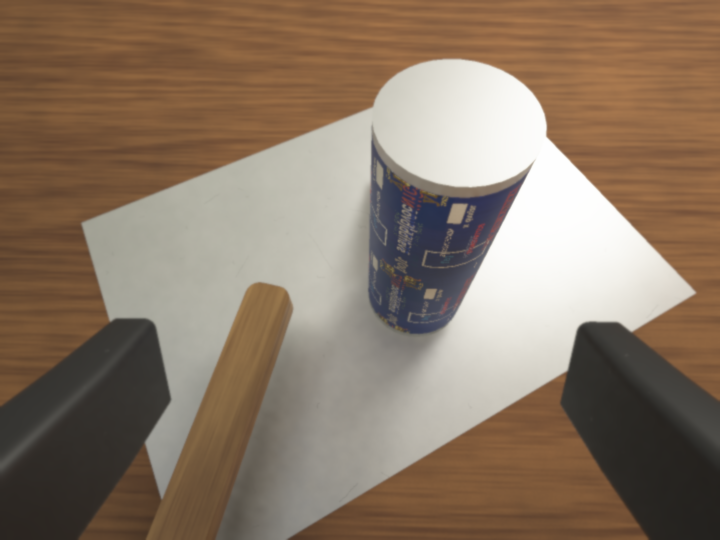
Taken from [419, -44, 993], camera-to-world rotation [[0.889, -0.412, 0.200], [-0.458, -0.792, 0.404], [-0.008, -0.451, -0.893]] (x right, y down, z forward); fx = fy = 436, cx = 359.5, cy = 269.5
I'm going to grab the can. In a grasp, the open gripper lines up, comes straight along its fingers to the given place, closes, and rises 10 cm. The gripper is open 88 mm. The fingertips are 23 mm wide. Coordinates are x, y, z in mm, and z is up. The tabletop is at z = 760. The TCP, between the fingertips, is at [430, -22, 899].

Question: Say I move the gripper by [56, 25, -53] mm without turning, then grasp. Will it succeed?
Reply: No

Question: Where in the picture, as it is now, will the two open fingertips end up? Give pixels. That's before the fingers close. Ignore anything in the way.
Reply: [349, 274] and [585, 275]

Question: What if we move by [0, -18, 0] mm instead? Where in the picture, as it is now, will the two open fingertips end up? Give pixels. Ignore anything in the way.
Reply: [187, 440] and [625, 444]

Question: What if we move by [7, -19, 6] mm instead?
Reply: [212, 427] and [675, 431]
